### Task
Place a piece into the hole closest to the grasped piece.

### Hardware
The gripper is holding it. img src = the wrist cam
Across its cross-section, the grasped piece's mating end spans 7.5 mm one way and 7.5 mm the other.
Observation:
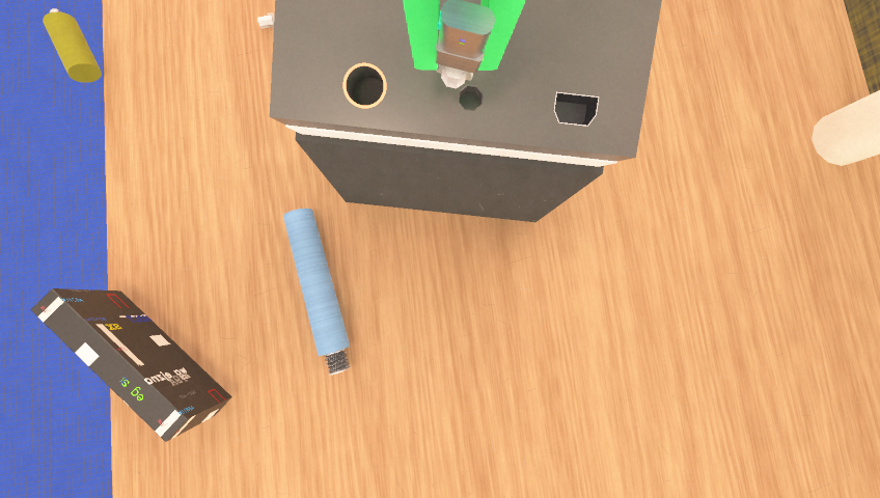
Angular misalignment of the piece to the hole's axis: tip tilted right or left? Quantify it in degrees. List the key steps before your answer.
Tip at [453, 75]
30 mm back along its center line: [463, 37]
If it were straight, that would be at [458, 38]
The difference has a component of 4.3 px right
At about 4.13 px/mm, that's 4.3 / 4.13 = 1.0 mm
Its rear end leans asin(1.0 / 30) = 2° that way, so its tip points left
Final answer: 2 degrees left
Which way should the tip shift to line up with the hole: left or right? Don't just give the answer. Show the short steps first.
Tip at [453, 75], hole at [470, 97]
Gap along the axis ≈ 18.3 mm
Pushed straight in, it lands at [451, 91]
Its miss has a component of 19.1 px left
Scale that way ≈ 2.76 px/mm
Offset = 19.1 / 2.76 = 6.9 mm
Final answer: Right
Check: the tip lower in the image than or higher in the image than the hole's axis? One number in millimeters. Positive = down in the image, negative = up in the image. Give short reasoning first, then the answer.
Tip at [453, 75], hole at [470, 97]
Gap along the axis ≈ 18.3 mm
Pushed straight in, it lands at [451, 91]
Its miss has a component of 6.6 px up in the image
Scale that way ≈ 2.87 px/mm
Offset = 6.6 / 2.87 = 2.3 mm
Final answer: -2.3
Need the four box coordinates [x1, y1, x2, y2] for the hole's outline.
[459, 85, 482, 109]
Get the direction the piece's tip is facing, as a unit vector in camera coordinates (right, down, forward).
[-0.04, -0.12, 0.99]
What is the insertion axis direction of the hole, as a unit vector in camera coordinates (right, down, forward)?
[-0.01, -0.13, 0.99]
